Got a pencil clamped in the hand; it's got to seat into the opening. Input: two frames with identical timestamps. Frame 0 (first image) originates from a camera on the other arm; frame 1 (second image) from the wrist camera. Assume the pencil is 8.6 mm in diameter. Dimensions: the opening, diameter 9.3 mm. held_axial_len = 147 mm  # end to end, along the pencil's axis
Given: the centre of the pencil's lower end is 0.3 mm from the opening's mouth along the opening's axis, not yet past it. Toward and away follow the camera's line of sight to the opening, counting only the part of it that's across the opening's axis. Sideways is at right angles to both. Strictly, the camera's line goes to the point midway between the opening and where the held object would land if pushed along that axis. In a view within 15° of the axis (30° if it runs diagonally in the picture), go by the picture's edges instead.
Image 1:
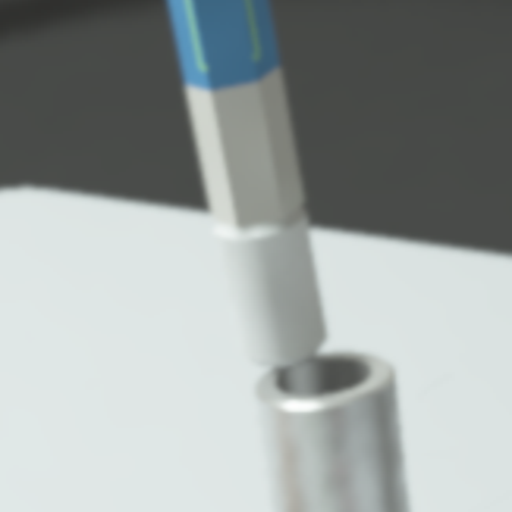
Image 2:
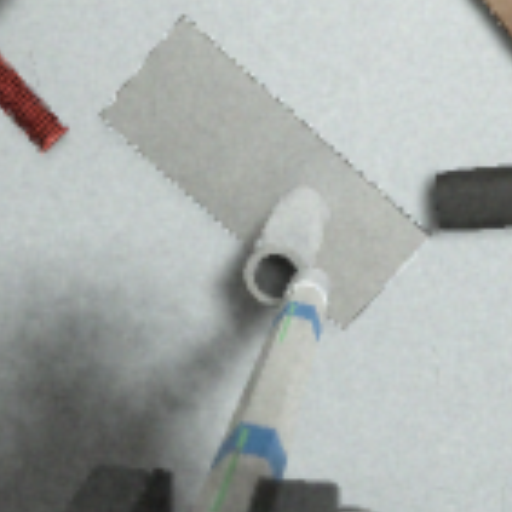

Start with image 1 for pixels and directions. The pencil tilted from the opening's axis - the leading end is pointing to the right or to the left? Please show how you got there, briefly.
Leading end at [285, 352]
30 mm back along its center line: [228, 51]
If it were straight, that would be at [243, 46]
The difference has a component of 15.3 px to the left
At about 11.12 px/mm, that's 15.3 / 11.12 = 1.4 mm
Its rear end leans asin(1.4 / 30) = 3° that way, so its leading end points to the right
Answer: right
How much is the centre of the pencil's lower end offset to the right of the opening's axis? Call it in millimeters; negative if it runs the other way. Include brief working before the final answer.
Leading end at [285, 352], opening at [323, 376]
Gap along the axis ≈ 0.3 mm
Pushed straight in, it lands at [286, 355]
Its miss has a component of 34.4 px to the left
Scale that way ≈ 10.53 px/mm
Offset = 34.4 / 10.53 = 3.3 mm
Answer: -3.3
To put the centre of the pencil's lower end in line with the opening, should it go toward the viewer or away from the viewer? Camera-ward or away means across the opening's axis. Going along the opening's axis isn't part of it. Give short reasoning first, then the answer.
Image 1: leading end at [285, 352], opening at [323, 376]
Image 2: leading end at [311, 287], opening at [275, 276]
Let g be the gap along the axis, d the offset away from image 1's camera, and s the offset to the right in image 1
s ≈ -3.3 mm
In image 1 it looks 2.8 mm out along the axis: 0.93 g + 0.37 d = 2.8
In image 2 it looks 7.5 mm across the axis (right is positive): 0.95 d - 0.32 s = 7.5
Solving: g = 0.3 mm, d = 6.8 mm
Answer: toward
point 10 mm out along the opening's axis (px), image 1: [310, 276]
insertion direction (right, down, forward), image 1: [0.16, 0.89, 0.43]
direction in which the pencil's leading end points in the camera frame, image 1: [0.21, 0.87, 0.46]
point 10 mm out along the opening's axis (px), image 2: [269, 290]
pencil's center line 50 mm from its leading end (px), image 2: [285, 359]
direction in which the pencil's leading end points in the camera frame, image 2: [-0.04, -0.21, 0.98]
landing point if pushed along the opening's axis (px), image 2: [311, 286]
